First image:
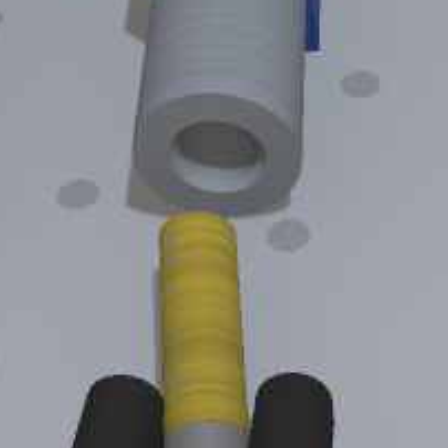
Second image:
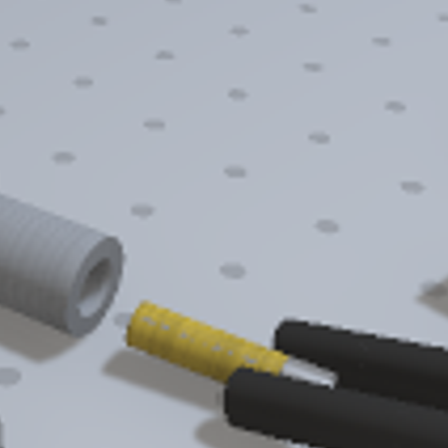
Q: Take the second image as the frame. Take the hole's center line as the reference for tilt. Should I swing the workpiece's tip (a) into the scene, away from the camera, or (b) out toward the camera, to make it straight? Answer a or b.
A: a
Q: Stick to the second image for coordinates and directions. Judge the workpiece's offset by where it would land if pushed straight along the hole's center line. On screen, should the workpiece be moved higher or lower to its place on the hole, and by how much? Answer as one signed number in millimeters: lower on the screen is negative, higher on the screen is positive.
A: +3.8 mm
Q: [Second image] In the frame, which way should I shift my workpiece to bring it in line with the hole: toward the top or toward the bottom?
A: top
